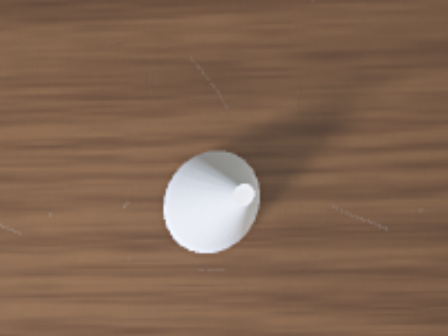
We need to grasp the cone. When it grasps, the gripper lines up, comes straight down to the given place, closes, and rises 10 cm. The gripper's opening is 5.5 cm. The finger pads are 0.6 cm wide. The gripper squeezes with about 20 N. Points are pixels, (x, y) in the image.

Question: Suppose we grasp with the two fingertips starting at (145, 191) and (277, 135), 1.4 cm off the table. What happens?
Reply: It slips out as the fingers close.
